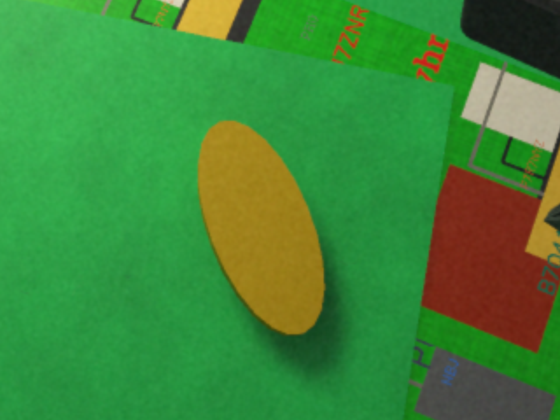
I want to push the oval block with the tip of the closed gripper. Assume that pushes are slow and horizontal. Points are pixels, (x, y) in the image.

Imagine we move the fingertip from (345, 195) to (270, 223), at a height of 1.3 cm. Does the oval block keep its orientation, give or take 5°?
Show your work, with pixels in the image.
In the image, it goes mostly left.
The center of mass is at (258, 227).
The push's line passes through the center of mass.
Pushing left, through the center of mass, slides it with almost no turn.
Answer: Yes
